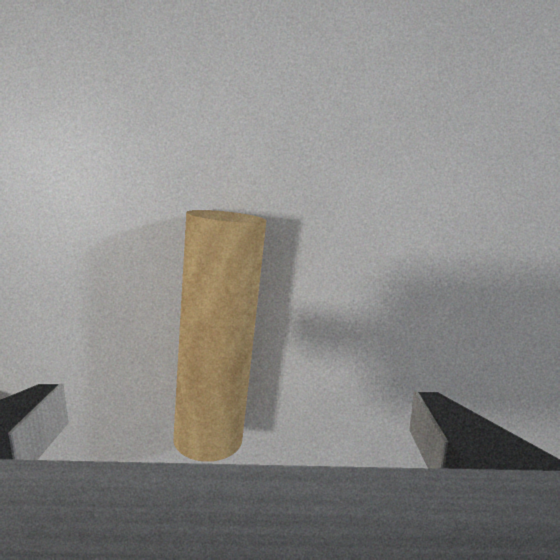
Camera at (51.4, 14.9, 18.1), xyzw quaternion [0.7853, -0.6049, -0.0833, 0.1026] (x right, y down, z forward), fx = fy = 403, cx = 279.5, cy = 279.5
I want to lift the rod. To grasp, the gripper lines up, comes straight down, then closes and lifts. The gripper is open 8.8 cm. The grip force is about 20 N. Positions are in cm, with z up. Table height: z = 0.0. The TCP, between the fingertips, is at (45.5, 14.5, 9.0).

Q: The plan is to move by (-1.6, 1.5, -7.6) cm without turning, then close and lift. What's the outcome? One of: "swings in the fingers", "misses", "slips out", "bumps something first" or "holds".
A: holds

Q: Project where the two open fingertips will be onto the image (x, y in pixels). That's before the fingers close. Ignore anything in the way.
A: (117, 330) and (315, 334)

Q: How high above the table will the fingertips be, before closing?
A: 1.4 cm

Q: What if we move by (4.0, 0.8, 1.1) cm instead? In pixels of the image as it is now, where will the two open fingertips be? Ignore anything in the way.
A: (20, 254) and (457, 262)
